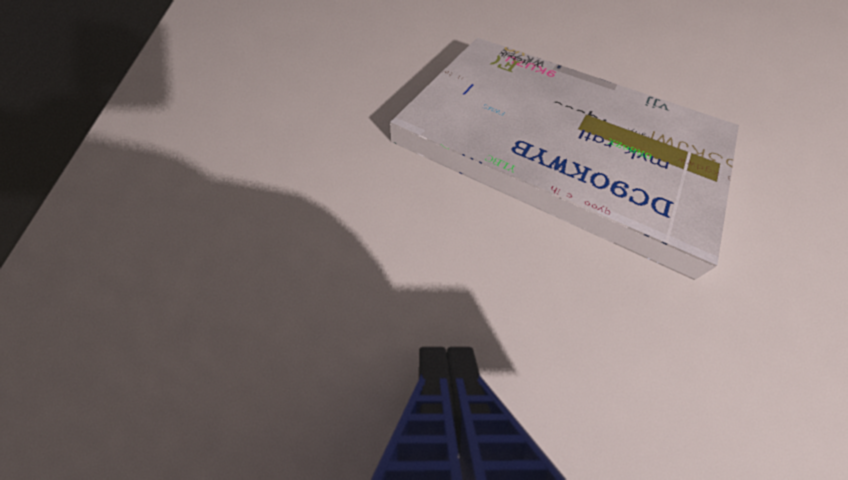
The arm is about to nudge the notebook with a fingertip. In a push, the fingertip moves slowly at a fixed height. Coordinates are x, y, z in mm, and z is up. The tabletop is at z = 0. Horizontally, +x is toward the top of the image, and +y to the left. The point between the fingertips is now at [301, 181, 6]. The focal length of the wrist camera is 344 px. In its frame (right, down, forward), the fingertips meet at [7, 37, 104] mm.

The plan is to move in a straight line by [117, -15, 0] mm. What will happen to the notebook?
It slides, and turns clockwise by about 25° (seen from above).
